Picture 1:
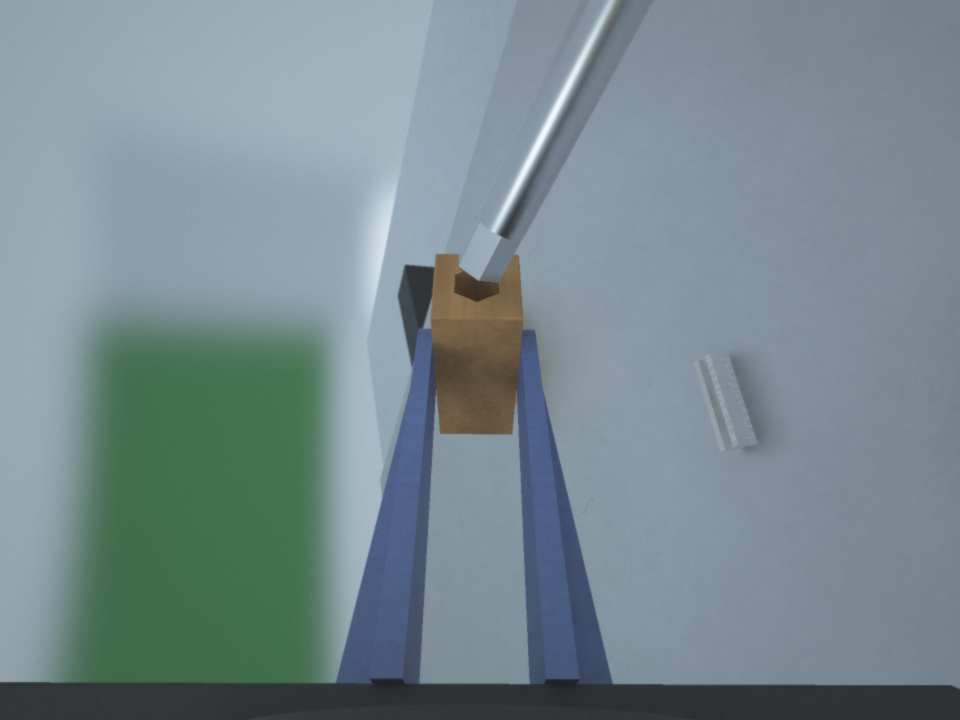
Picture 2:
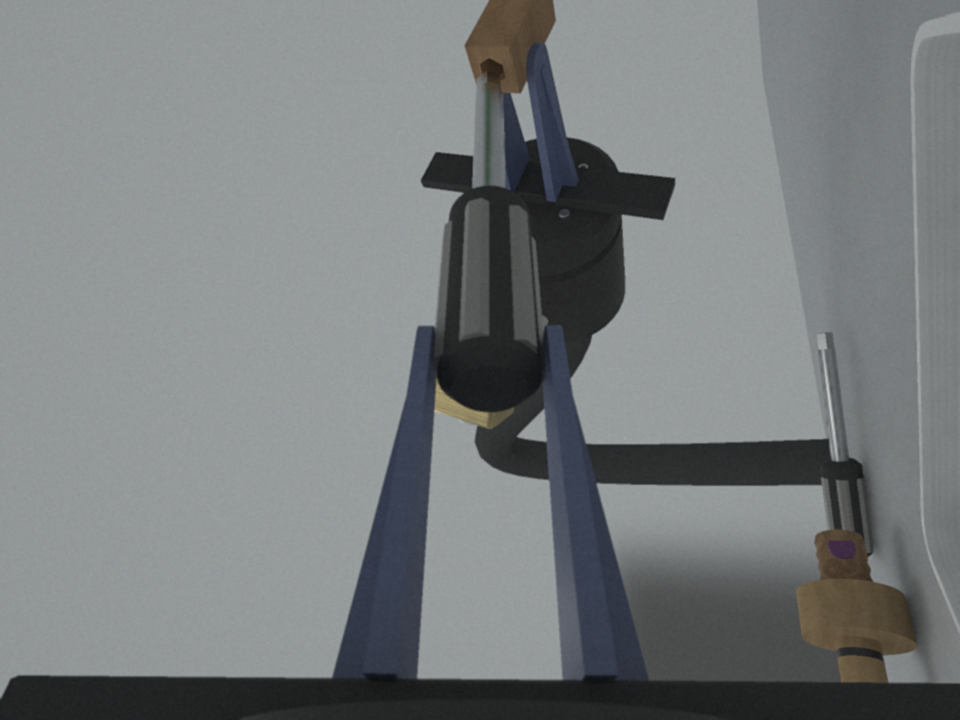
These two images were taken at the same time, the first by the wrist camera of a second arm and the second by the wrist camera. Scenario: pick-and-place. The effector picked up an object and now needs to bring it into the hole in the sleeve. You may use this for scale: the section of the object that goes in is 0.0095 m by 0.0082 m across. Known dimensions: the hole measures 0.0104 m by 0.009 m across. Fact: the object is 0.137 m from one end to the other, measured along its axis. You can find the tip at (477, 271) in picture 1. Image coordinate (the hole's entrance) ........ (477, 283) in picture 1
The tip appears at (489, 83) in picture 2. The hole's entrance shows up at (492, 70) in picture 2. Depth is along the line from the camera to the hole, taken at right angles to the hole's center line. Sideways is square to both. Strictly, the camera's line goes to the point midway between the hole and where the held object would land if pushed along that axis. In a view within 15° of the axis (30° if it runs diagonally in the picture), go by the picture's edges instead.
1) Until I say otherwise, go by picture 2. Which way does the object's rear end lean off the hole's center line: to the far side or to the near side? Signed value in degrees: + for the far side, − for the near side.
-26
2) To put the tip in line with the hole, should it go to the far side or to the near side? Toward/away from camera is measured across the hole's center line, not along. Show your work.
Picture 2: tip at (489, 83), hole at (492, 70)
Picture 1: tip at (477, 271), hole at (477, 283)
Let g be the gap along the axis, d the offset away from picture 2's camera, and s the offset to the right in picture 2
s ≈ 0.9 mm
In picture 2 it looks 4.0 mm out along the axis: 0.72 g + 0.7 d = 4.0
In picture 1 it looks 2.3 mm out along the axis: 0.74 g - 0.54 d - 0.4 s = 2.3
Solving: g = 4.4 mm, d = 1.2 mm
Answer: near side
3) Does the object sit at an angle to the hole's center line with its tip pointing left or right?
left
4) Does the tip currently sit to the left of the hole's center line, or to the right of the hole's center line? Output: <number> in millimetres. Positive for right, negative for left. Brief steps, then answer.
Tip at (489, 83), hole at (492, 70)
Gap along the axis ≈ 4.4 mm
Pushed straight in, it lands at (493, 74)
Its miss has a component of 2.5 px right
Scale that way ≈ 2.87 px/mm
Offset = 2.5 / 2.87 = 0.9 mm
Answer: 0.9
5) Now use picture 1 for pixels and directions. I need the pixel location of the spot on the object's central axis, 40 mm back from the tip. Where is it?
(587, 57)
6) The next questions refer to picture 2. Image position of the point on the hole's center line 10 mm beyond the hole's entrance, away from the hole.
(482, 90)
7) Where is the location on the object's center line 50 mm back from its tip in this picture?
(489, 158)
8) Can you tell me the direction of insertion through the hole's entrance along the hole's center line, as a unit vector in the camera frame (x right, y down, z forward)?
[0.37, -0.87, 0.33]
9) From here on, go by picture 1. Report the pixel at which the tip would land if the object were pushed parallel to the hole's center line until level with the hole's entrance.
(477, 288)
